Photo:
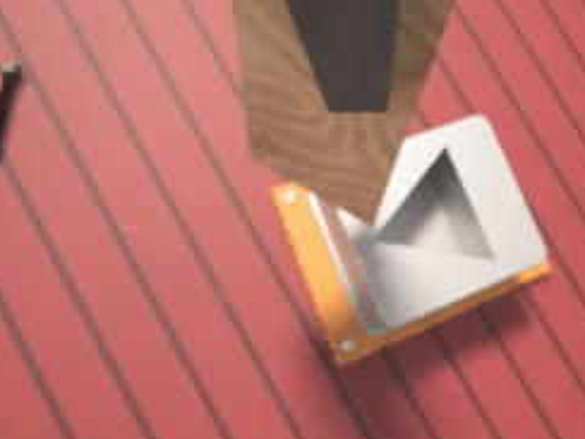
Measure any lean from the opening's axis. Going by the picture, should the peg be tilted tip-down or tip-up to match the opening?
tip-up

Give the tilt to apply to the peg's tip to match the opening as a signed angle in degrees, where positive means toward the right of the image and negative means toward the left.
-4°

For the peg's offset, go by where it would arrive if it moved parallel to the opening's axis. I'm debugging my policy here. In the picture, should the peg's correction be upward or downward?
Downward

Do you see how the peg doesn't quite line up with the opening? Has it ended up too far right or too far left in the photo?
It's ended up too far left.

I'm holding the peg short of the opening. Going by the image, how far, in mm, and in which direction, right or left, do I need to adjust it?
41.7 mm, right

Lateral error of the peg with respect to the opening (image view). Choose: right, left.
Left

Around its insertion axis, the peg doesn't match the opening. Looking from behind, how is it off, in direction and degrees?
Clockwise by 23°

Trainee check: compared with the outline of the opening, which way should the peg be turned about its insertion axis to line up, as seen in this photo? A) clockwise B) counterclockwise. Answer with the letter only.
B

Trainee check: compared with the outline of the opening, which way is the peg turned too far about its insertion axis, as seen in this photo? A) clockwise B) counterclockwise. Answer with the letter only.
A
